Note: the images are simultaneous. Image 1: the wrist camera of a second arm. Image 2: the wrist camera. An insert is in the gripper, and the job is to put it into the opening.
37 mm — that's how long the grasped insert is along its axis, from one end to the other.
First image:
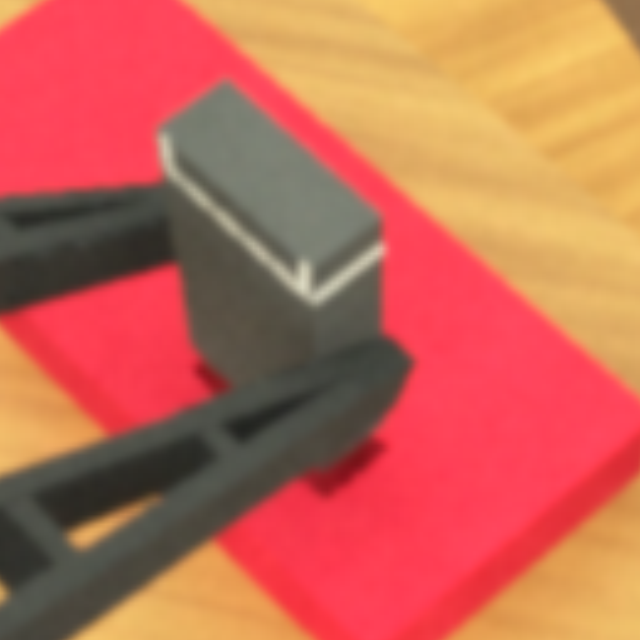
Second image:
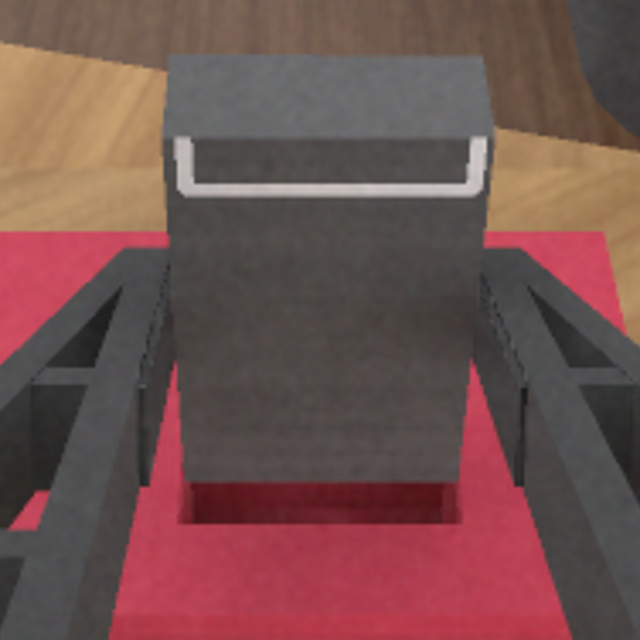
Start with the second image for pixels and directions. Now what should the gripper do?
It's lined up and straight, so slide it straight in.

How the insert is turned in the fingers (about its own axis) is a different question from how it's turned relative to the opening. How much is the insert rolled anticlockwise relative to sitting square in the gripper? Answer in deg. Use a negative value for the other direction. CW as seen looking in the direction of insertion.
0.0
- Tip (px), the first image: (286, 384)
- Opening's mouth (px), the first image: (288, 407)
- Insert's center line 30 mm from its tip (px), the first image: (271, 218)
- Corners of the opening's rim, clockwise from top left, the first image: (189, 369), (254, 320), (390, 446), (324, 499)
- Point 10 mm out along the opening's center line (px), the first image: (284, 359)
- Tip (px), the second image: (320, 437)
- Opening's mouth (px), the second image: (319, 473)
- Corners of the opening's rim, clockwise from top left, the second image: (187, 427), (449, 427), (458, 521), (181, 521)
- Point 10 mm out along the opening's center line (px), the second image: (320, 397)
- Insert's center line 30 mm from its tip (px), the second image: (325, 173)
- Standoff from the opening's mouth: 4.9 mm
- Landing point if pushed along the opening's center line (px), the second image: (319, 473)
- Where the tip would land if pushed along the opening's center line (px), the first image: (288, 407)

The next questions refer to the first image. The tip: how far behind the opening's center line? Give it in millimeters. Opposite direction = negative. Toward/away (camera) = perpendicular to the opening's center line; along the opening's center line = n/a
0.0
